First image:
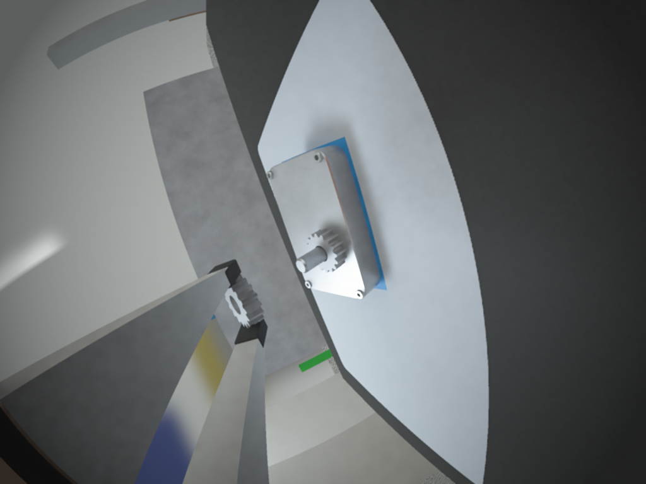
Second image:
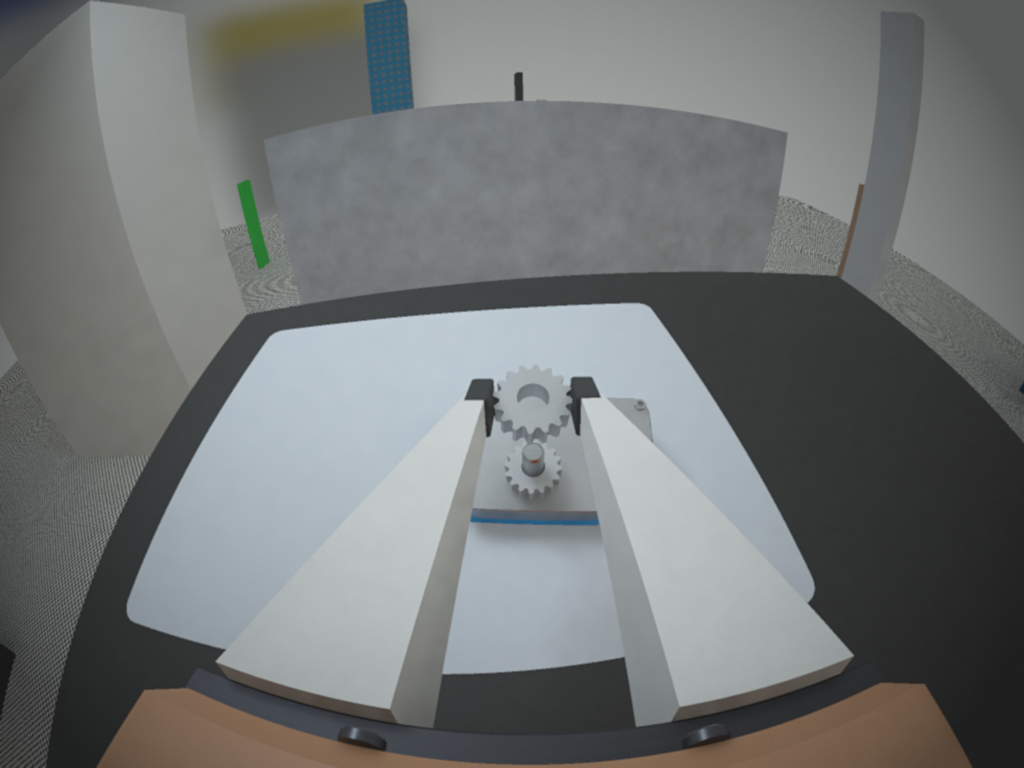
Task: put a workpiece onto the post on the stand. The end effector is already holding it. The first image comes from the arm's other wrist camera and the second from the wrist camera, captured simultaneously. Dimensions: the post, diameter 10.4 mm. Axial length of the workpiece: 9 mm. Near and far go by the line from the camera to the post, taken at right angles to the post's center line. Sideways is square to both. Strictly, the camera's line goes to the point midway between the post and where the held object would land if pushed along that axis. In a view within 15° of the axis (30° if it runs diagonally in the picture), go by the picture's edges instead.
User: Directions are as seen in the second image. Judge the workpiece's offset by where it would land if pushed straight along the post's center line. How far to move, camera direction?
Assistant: 1 mm toward the camera.
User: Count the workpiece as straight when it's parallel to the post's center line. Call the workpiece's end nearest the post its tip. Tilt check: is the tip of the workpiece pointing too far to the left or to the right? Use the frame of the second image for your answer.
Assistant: left
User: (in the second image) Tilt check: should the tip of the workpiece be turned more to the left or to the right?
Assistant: right
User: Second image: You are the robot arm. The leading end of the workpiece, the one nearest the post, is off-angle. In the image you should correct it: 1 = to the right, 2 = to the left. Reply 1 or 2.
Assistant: 1
